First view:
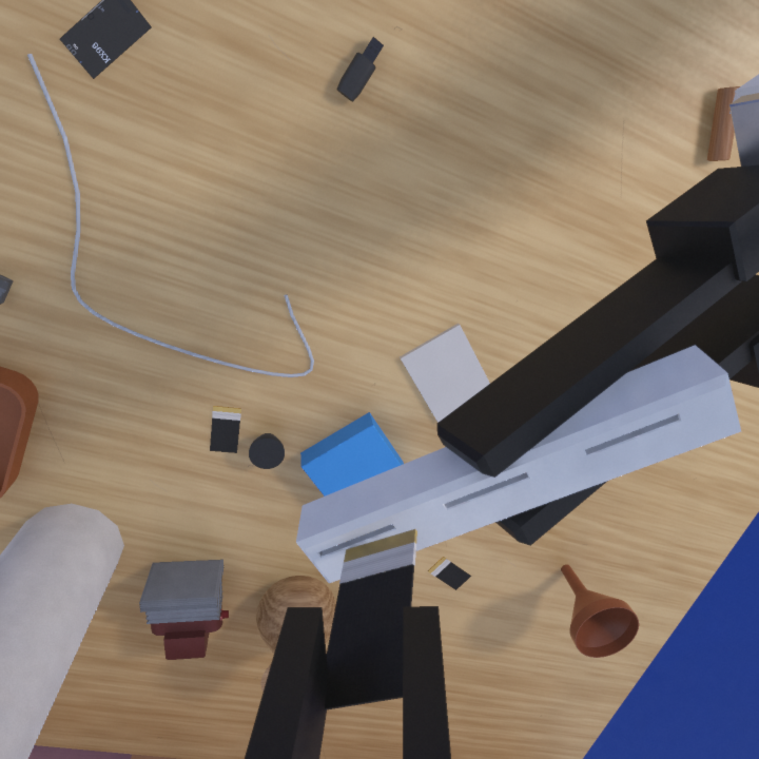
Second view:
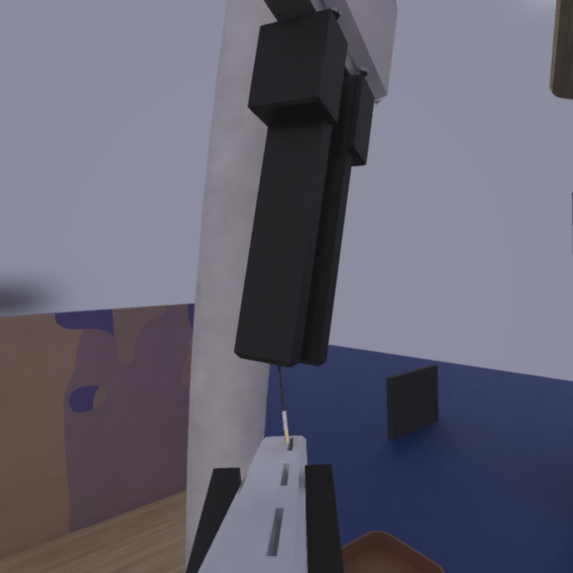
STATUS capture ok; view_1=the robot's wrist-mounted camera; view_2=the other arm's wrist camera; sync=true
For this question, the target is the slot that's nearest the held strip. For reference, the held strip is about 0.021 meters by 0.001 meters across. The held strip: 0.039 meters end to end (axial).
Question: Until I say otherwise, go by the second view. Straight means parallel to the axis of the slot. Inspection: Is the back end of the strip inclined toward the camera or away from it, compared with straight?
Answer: The back end is inclined 10° away from the camera.
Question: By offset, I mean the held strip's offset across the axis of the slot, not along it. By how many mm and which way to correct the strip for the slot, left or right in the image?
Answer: 1.3 mm right
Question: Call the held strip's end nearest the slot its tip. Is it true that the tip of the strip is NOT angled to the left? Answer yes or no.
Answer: yes
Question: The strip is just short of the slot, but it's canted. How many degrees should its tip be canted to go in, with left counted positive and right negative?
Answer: +4°
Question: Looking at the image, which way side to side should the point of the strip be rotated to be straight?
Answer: Left
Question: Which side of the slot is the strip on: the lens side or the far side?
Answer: the lens side
